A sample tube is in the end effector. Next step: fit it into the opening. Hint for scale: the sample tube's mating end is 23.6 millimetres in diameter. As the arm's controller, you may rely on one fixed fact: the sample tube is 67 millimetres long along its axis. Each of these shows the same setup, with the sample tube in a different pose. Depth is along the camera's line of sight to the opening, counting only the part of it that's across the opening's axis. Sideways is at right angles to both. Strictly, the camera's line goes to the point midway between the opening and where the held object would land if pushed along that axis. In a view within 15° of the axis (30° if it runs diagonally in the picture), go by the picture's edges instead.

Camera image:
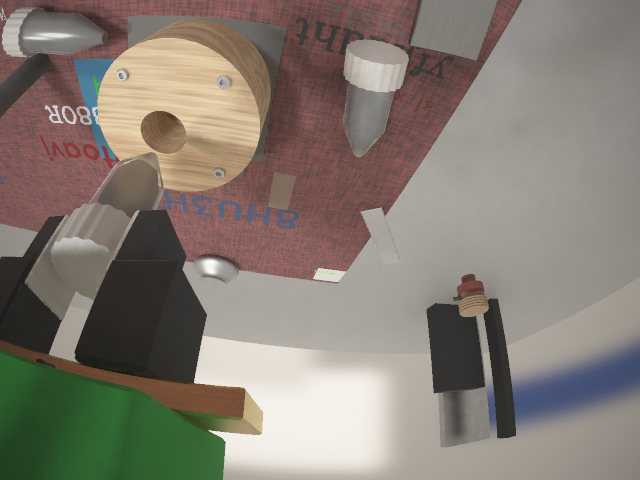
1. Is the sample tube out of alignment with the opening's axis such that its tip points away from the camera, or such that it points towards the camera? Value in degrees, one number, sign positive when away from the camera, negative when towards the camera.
9.1
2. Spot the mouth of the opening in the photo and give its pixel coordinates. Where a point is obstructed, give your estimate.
[162, 133]

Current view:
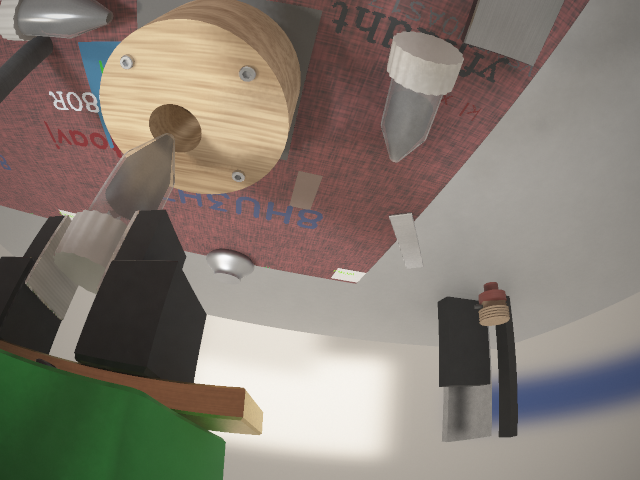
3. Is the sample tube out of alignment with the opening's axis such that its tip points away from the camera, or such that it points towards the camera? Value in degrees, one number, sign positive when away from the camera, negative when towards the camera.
-0.9
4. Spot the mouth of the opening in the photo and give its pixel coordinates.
[174, 129]
